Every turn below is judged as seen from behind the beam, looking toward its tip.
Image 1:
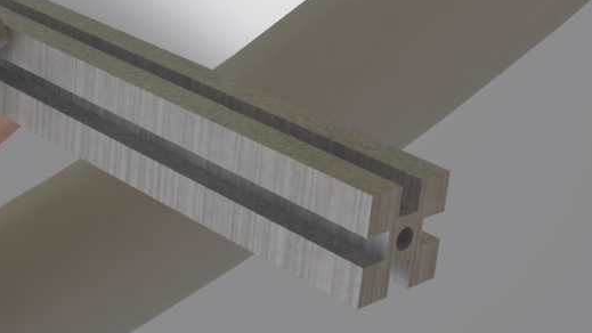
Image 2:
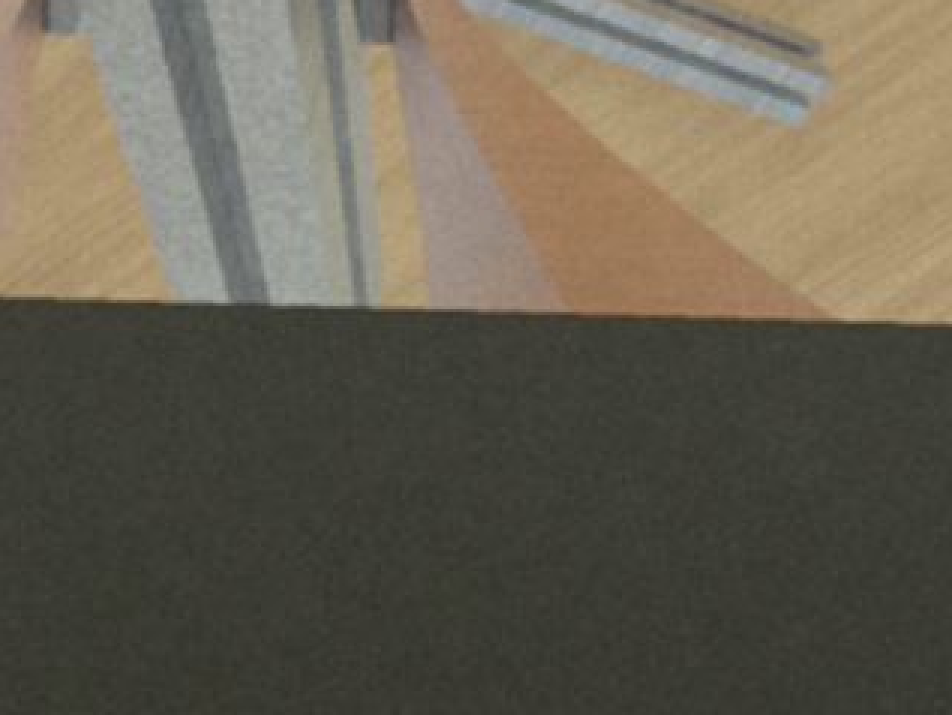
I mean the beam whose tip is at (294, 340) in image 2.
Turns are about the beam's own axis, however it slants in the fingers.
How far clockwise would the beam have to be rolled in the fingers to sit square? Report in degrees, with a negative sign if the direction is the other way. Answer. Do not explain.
-13
